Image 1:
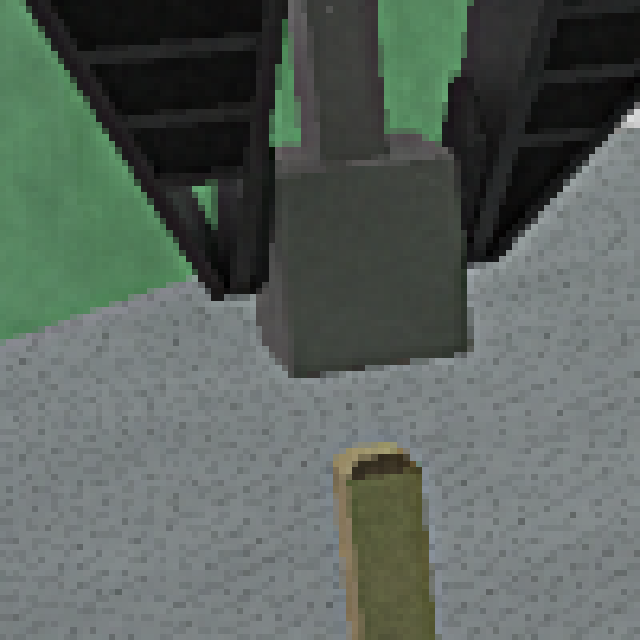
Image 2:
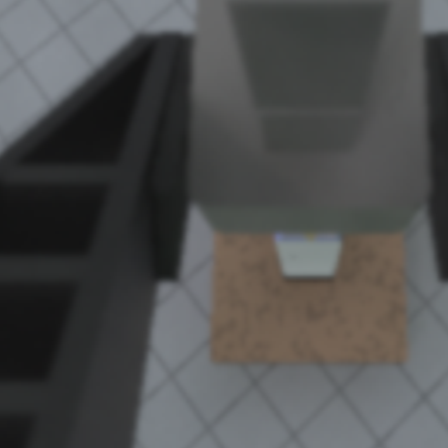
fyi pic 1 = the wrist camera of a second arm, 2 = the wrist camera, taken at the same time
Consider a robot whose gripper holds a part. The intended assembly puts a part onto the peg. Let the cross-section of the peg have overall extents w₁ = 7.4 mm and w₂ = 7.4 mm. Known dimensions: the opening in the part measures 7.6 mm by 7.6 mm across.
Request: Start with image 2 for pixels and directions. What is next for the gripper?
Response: It's lined up and straight, so push it straight on.
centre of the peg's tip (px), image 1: (374, 449)
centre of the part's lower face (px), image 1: (364, 347)
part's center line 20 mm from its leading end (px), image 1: (343, 141)
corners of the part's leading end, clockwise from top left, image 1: (257, 340), (430, 316), (475, 354), (291, 381)
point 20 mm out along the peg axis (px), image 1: (354, 248)
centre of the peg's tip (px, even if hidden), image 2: (308, 147)
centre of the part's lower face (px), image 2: (308, 128)
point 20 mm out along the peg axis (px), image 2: (308, 106)
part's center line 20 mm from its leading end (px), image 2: (308, 78)
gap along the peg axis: 10.3 mm
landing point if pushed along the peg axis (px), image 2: (308, 147)
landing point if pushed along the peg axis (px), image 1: (374, 449)
